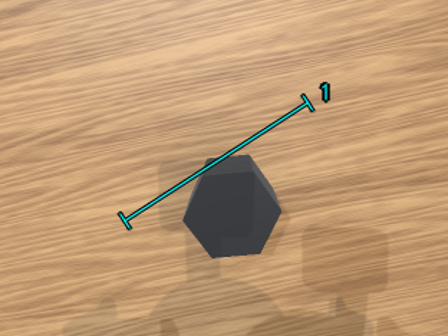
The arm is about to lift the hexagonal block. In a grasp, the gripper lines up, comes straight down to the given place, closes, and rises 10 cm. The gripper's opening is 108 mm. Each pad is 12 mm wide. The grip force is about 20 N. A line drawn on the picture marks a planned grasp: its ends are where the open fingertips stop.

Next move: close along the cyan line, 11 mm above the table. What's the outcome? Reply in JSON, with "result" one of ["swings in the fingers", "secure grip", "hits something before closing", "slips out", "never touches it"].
{"result": "slips out"}
